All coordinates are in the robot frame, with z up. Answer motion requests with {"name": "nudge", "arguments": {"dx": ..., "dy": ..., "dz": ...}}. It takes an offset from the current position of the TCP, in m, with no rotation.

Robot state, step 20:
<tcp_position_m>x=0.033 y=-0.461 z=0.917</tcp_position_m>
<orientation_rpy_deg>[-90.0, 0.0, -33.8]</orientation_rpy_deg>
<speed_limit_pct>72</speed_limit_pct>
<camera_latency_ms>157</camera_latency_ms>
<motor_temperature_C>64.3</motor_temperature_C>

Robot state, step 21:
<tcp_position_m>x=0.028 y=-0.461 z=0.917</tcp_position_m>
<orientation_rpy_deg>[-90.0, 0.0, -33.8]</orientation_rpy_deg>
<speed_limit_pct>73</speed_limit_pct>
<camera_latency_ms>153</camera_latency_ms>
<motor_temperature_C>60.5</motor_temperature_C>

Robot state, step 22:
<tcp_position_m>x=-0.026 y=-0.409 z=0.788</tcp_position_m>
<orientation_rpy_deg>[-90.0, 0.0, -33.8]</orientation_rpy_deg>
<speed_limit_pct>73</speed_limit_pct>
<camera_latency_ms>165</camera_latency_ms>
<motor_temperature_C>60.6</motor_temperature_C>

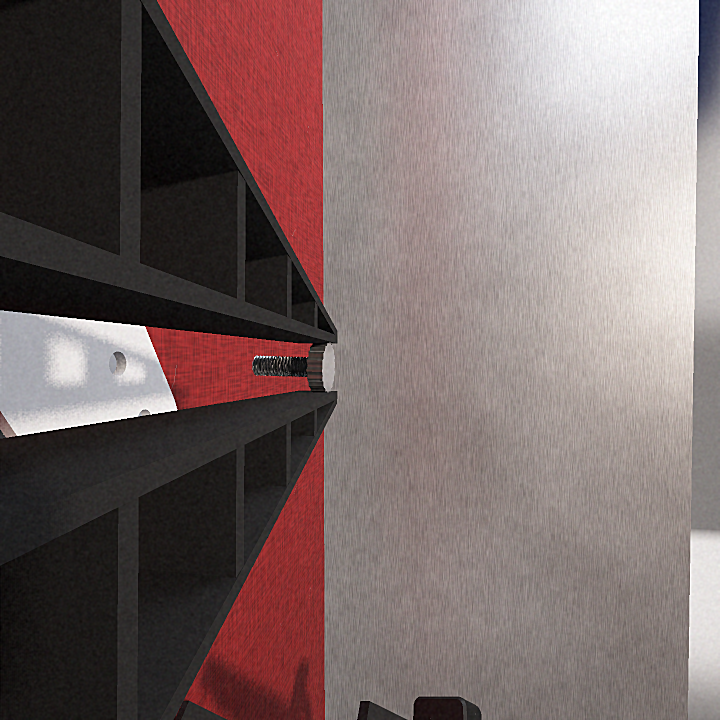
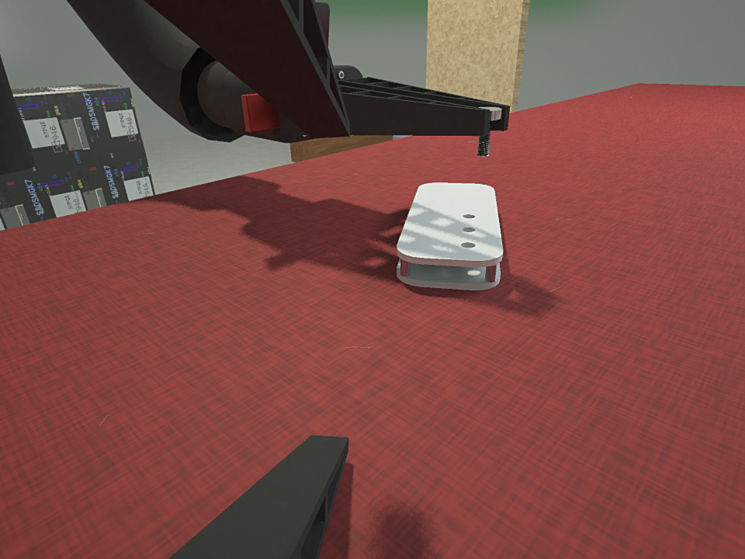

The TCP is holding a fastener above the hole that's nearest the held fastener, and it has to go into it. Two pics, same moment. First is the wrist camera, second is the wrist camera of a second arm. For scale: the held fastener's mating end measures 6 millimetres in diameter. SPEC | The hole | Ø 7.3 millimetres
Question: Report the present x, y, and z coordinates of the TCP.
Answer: x=-0.026 y=-0.409 z=0.788
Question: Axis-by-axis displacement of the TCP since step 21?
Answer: x=-0.054 y=0.052 z=-0.129
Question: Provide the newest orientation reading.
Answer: [-90.0, 0.0, -33.8]
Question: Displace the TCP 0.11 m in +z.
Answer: {"name": "nudge", "arguments": {"dx": 0.000, "dy": 0.000, "dz": 0.110}}
